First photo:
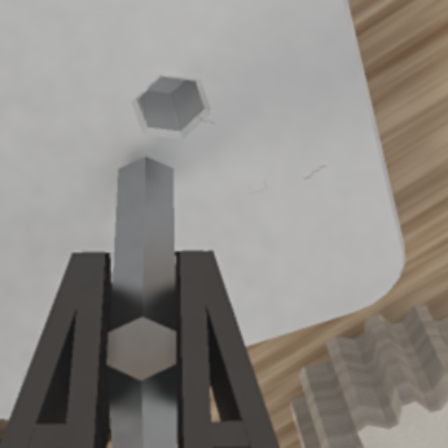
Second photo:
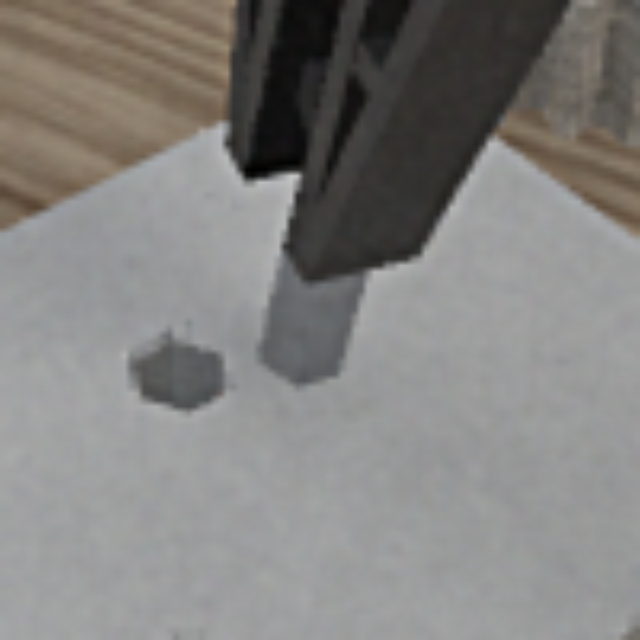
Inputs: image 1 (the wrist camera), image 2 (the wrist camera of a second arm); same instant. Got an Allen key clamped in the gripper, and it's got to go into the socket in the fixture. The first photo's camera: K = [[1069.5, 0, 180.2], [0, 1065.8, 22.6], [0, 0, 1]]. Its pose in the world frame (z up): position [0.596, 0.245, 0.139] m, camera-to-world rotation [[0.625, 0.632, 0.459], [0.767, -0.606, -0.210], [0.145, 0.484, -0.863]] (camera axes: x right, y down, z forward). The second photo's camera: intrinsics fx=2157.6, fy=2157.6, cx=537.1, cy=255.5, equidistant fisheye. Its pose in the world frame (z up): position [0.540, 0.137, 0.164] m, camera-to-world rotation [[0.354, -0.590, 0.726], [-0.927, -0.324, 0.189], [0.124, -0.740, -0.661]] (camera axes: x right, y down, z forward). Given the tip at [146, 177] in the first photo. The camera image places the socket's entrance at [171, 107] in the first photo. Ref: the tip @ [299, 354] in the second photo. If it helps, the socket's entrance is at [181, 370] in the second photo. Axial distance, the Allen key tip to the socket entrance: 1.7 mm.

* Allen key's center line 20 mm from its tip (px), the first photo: [144, 281]
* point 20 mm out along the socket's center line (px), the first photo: [193, 194]
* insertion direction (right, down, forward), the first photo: [-0.15, -0.48, 0.86]
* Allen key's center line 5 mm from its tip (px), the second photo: [308, 321]
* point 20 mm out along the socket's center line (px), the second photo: [184, 216]
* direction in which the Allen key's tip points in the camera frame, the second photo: [-0.25, 0.67, 0.70]
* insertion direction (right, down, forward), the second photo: [-0.12, 0.74, 0.66]
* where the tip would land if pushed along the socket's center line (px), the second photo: [298, 367]
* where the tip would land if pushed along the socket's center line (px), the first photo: [144, 170]
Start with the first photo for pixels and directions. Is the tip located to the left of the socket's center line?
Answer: yes
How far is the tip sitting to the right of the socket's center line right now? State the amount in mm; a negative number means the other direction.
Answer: -6
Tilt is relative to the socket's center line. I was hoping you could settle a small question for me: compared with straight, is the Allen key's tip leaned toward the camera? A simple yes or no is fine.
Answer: Yes
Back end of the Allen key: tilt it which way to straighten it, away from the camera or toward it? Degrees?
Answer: Toward the camera, 3.0°
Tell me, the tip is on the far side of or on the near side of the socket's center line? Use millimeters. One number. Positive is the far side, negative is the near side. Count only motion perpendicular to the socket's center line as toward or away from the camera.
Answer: 10
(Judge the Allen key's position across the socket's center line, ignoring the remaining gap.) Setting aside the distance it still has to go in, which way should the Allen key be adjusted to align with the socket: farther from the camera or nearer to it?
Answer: Nearer
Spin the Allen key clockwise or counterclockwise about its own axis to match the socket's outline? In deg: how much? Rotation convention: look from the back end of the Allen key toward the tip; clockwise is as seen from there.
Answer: 15.3° counterclockwise
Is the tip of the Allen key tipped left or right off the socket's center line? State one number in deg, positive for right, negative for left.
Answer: 8.1
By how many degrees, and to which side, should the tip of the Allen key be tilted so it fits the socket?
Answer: 8.1° to the left
